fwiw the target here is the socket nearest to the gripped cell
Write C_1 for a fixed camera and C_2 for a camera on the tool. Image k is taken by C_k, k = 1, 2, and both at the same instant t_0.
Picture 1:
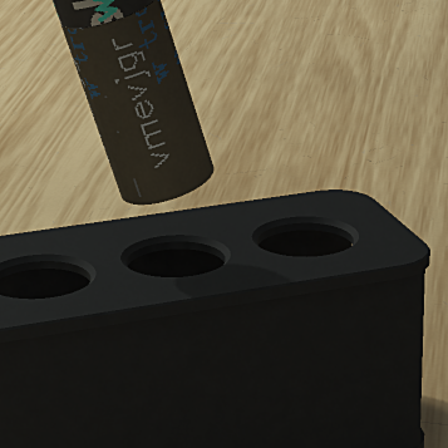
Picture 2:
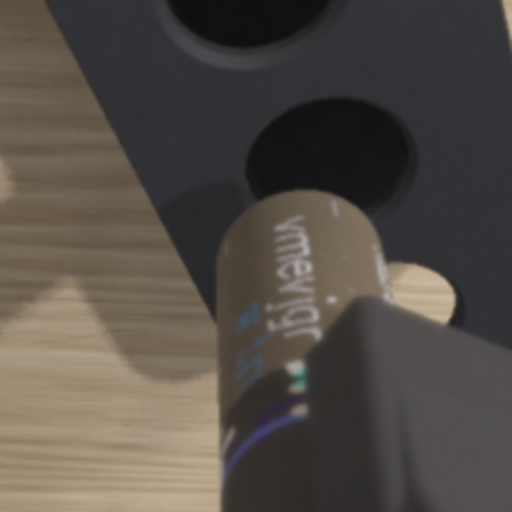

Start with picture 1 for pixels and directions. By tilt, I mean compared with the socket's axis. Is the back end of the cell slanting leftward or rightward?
It slants leftward.

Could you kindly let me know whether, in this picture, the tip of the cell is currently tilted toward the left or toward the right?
The tip is tilted toward the right.

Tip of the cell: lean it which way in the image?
Left

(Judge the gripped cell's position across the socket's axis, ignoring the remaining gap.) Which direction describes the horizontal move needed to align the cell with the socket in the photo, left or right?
Right

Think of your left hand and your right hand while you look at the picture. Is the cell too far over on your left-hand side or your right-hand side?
It's too far over on the left-hand side.

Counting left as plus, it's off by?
0.8 mm

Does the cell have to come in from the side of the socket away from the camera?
No

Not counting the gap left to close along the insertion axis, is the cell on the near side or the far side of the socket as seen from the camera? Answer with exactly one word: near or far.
near
